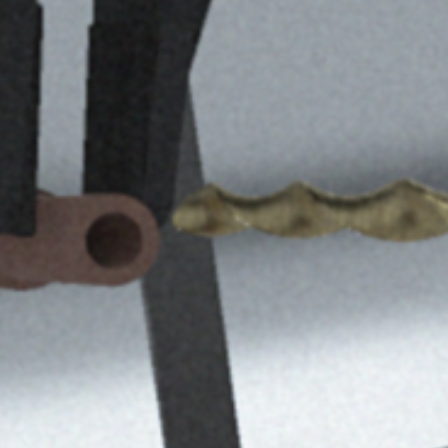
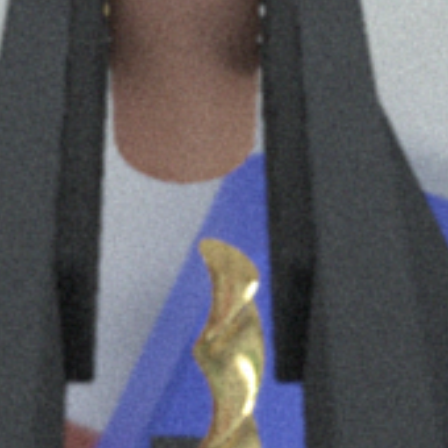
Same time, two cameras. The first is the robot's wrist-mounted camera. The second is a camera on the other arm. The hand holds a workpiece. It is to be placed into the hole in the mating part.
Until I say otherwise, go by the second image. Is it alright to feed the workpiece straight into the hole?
No. Move the workpiece 4 mm left and 4 mm away from the camera. Then guide it straight in.
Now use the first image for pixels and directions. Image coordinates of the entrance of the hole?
[114, 240]
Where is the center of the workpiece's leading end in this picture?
[191, 208]
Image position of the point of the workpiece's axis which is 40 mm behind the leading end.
[430, 209]
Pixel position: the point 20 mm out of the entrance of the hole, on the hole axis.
[207, 243]
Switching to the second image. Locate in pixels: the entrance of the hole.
[184, 132]
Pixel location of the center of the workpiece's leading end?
[228, 260]
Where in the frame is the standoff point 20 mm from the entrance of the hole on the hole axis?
[184, 296]
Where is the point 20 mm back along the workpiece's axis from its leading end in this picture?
[227, 406]
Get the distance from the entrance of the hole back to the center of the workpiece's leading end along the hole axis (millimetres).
11 mm
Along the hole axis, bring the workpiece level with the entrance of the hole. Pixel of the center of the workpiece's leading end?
[231, 167]
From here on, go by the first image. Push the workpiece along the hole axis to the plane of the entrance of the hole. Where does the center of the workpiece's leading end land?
[143, 209]
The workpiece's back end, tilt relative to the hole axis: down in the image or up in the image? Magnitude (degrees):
0°
